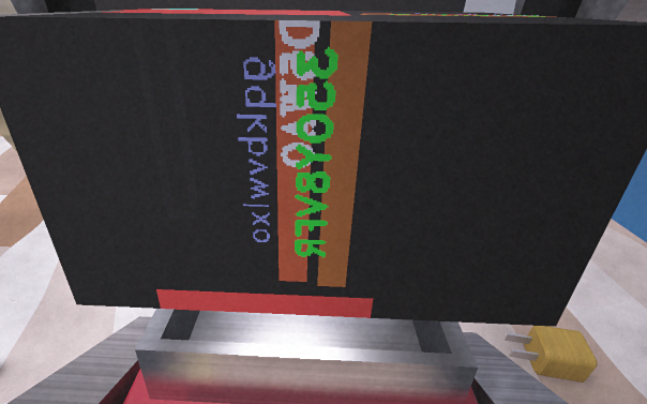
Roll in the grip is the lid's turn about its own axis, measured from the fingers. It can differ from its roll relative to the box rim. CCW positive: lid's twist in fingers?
-7°
